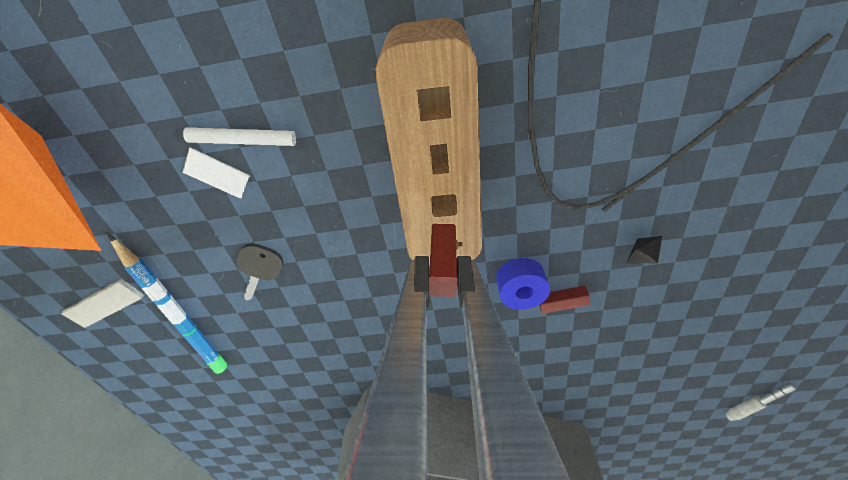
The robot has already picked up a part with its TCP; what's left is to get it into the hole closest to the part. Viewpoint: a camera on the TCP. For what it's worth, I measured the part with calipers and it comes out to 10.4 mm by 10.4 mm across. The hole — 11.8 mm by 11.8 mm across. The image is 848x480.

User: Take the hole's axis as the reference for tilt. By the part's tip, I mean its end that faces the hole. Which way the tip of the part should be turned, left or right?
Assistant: It should be turned to the left.
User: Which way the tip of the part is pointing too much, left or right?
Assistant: It points too much to the right.
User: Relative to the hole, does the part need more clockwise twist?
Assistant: No.
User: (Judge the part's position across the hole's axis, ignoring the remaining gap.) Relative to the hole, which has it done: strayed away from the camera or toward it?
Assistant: away
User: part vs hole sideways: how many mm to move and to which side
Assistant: 1.2 mm, right
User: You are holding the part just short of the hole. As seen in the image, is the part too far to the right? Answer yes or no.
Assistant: No
